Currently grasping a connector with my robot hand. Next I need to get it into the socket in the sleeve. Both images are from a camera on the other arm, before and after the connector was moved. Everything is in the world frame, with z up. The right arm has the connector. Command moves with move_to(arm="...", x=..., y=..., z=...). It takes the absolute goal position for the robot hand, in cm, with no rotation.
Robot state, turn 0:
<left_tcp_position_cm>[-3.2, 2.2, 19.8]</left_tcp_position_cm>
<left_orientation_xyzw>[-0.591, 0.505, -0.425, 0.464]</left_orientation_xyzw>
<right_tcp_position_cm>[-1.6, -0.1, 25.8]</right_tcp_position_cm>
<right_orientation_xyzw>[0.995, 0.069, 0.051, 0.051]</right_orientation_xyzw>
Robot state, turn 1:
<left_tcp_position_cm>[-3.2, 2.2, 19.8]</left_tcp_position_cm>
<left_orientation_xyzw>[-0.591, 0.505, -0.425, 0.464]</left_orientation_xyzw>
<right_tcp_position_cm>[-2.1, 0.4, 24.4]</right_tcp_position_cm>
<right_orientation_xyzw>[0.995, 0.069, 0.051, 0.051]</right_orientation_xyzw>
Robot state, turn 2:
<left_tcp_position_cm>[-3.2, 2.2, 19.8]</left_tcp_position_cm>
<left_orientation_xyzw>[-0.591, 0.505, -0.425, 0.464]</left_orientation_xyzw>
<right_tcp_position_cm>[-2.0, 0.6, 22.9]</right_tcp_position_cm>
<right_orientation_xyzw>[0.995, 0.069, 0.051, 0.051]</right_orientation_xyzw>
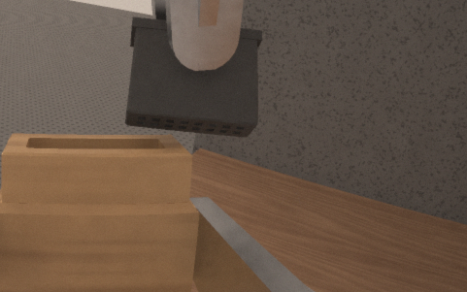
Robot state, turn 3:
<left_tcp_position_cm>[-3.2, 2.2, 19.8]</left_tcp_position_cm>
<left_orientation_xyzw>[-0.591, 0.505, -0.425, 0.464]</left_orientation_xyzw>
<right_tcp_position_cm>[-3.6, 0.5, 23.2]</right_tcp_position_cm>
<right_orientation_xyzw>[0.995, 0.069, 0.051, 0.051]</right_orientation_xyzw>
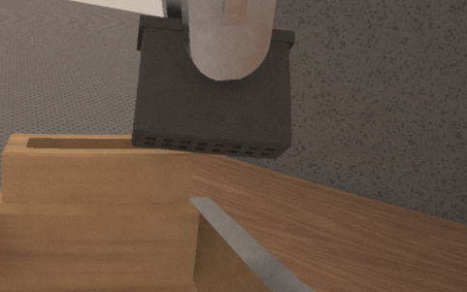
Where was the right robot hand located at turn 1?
[-2.1, 0.4, 24.4]
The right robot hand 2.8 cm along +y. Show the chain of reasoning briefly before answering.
Now at [-3.6, 0.5, 23.2]
Move by [0.0, 2.8, 0.0]
x: -3.6 + 0.0 = -3.6
y: 0.5 + 2.8 = 3.3
z: 23.2 + 0.0 = 23.2
Answer: move_to(arm="right", x=-3.6, y=3.3, z=23.2)
